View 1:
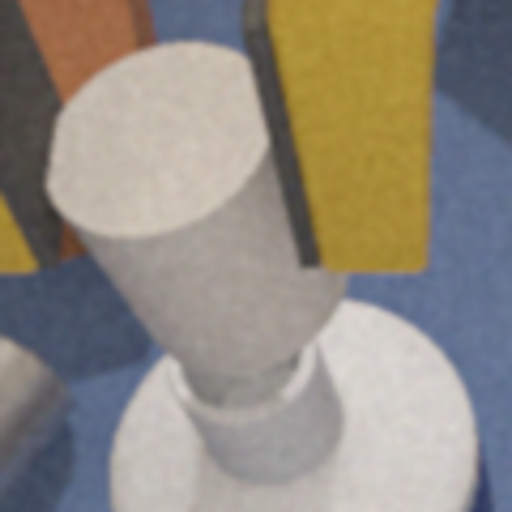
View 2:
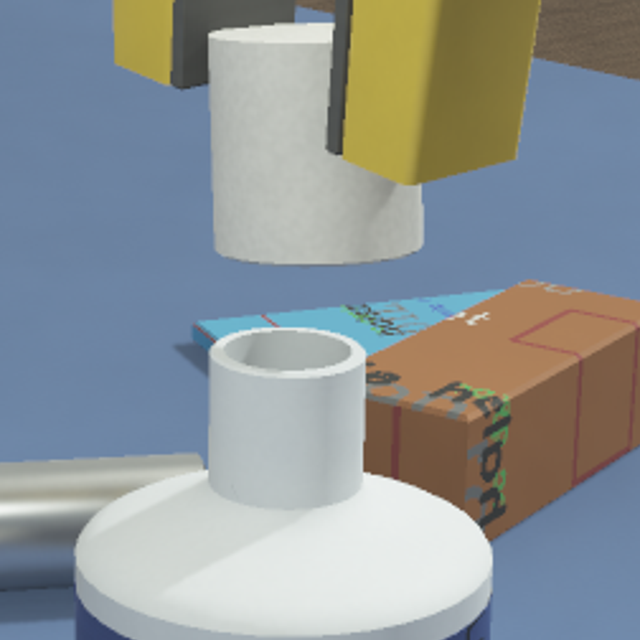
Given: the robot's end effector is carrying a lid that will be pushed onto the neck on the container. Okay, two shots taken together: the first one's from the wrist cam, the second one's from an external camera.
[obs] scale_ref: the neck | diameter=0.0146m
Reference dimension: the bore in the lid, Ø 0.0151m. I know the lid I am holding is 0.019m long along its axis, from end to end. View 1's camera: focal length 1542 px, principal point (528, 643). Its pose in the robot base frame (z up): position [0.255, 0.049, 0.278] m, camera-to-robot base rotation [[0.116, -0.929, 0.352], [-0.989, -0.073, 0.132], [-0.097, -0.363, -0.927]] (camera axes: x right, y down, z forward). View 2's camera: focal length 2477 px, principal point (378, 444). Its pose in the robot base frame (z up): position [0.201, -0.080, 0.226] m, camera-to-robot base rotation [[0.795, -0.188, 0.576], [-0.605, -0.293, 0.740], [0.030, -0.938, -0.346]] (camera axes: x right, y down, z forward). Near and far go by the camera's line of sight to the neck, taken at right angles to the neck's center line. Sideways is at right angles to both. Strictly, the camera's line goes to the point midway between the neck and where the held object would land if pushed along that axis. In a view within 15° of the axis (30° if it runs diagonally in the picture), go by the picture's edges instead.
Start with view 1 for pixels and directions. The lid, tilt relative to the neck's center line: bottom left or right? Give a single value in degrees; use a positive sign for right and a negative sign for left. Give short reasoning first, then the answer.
Bottom at (248, 287)
10 mm back along its center line: (204, 214)
If it were straight, that would be at (215, 217)
The difference has a component of 9.1 px left
At about 12.12 px/mm, that's 9.1 / 12.12 = 0.8 mm
Its tail end leans asin(0.8 / 10) = 5° that way, so its bottom points right
Answer: +5
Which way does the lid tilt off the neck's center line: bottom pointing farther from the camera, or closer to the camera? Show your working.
Bottom at (248, 287)
10 mm back along its center line: (204, 214)
If it were straight, that would be at (215, 217)
The difference has a component of 7.4 px farther from the camera
At about 9.73 px/mm, that's 7.4 / 9.73 = 0.8 mm
Its tail end leans asin(0.8 / 10) = 5° that way, so its bottom points closer to the camera
Answer: closer
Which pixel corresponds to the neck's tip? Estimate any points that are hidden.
(240, 355)
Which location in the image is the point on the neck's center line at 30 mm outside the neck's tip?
(135, 146)
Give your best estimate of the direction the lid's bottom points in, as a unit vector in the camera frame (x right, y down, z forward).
[0.20, 0.39, 0.90]
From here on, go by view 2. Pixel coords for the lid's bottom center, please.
(318, 248)
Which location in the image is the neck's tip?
(288, 350)
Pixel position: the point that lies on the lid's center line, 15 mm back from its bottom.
(315, 82)
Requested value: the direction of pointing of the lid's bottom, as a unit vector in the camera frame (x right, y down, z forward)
[0.01, 0.97, 0.25]
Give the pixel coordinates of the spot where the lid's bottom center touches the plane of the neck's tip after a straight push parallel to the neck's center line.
(316, 358)
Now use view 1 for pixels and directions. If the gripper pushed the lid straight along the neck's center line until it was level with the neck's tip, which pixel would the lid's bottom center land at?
(277, 350)
